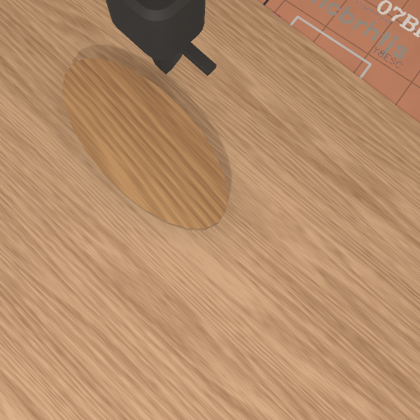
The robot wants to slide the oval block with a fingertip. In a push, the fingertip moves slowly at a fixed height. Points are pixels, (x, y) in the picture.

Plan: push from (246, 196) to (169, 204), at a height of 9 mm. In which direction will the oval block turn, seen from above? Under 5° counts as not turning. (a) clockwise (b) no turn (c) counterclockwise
a
